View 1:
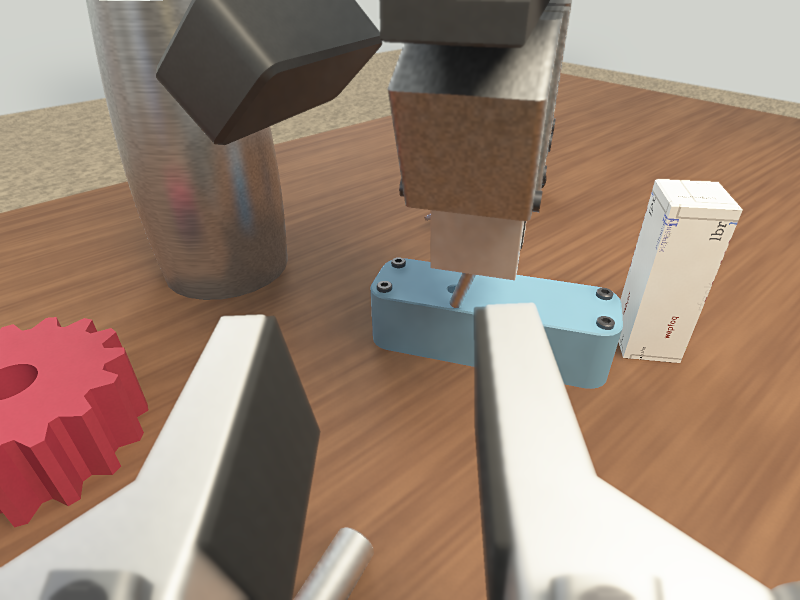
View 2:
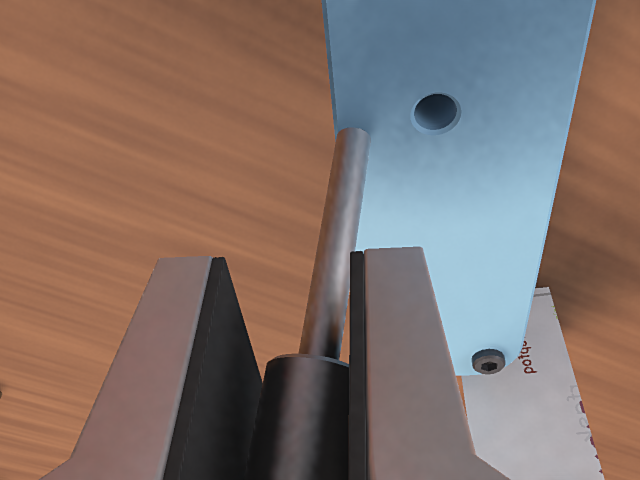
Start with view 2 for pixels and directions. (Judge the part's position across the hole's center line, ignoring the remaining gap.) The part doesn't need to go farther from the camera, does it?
No, it doesn't.

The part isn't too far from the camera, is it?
Yes, it is.

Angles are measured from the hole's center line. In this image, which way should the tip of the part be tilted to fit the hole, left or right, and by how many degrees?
Left, 9 degrees

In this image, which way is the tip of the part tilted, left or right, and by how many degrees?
Right, 9 degrees

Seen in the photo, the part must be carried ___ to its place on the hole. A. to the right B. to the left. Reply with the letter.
A

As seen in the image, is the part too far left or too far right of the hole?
Too far left

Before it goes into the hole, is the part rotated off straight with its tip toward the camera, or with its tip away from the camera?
It's rotated with its tip toward the camera.

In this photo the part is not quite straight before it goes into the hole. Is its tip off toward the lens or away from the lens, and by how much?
Toward the lens, 17°
